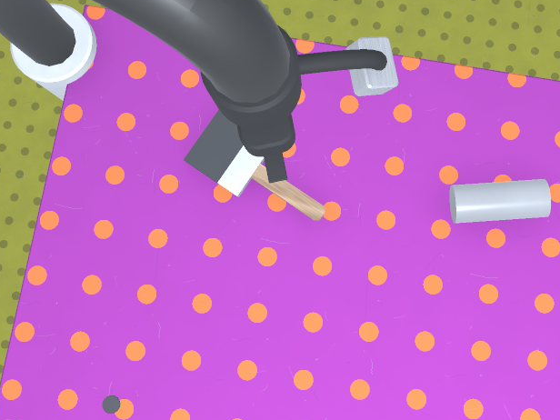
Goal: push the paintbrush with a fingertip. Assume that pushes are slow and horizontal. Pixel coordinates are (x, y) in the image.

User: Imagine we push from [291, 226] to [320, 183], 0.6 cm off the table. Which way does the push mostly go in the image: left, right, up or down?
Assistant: up

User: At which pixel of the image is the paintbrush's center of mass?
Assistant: [247, 165]

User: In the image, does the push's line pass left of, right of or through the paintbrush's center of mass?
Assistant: Right of it

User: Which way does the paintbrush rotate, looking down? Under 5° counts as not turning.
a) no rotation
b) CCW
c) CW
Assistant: b
